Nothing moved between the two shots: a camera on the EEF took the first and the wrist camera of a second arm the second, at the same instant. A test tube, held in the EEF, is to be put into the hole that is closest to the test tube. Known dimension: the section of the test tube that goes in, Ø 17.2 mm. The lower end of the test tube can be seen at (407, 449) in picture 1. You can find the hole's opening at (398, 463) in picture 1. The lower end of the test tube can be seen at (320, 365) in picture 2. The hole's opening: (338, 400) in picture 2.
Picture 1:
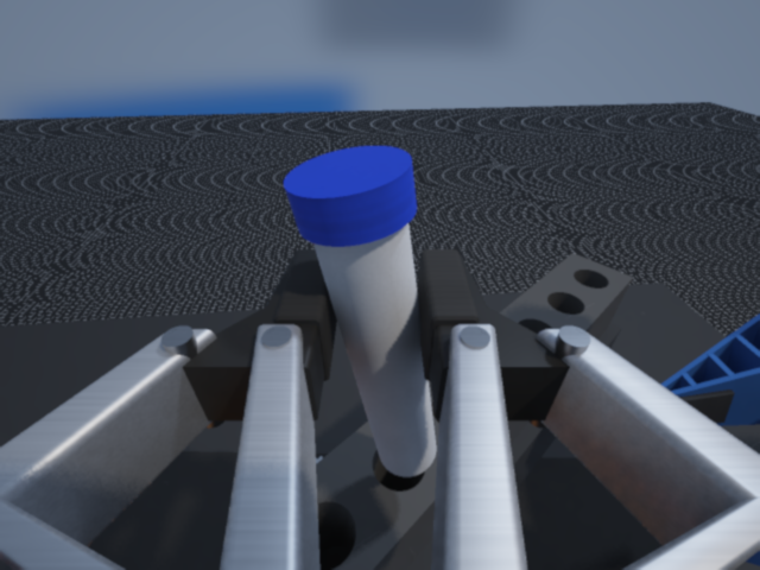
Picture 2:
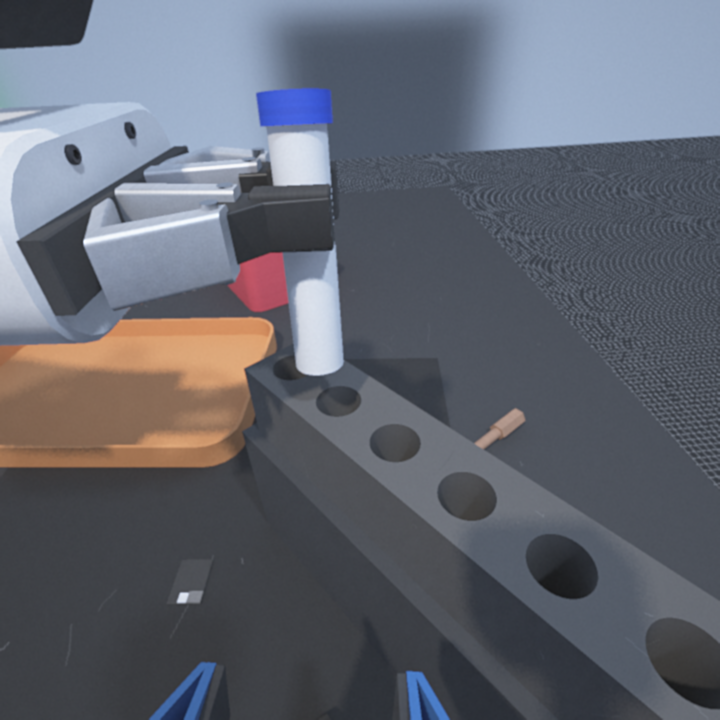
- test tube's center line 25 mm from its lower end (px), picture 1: (396, 399)
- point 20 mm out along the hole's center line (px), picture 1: (400, 431)
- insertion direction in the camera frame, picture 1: [0.00, 0.79, 0.61]
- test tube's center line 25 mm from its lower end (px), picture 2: (313, 301)
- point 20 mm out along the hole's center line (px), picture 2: (334, 360)
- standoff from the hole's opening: 19.2 mm
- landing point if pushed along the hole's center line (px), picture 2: (324, 404)
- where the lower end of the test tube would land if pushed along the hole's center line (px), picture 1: (404, 479)
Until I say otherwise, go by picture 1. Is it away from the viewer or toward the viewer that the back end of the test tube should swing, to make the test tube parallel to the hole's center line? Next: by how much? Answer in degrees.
1 degree away
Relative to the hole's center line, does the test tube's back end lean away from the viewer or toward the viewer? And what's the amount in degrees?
1 degree toward
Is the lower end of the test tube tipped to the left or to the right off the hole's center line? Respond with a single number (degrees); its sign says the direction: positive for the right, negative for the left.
9
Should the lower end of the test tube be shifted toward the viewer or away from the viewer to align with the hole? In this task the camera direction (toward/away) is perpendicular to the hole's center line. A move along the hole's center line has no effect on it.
away
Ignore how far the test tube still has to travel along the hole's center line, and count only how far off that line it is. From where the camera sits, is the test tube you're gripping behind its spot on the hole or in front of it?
In front
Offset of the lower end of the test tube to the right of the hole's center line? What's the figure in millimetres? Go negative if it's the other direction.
2.4
